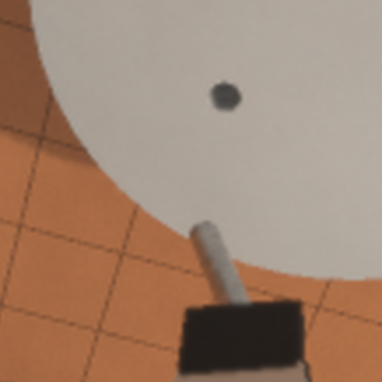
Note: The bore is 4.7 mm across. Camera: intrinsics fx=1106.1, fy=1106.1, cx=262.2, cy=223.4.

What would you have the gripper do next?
Swing the grasped rod's back end 18° left, pivoting on its leading end. Shift the grasped rod 0.6 mm right and 11.5 mm closer to the camera. Then slide it straight in.
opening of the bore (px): (224, 97)
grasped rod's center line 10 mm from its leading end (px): (221, 276)
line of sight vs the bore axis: 27°
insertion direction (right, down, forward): [0.02, -0.54, 0.84]
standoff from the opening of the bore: 19.9 mm
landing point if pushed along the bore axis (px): (212, 163)
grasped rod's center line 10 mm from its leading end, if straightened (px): (198, 275)
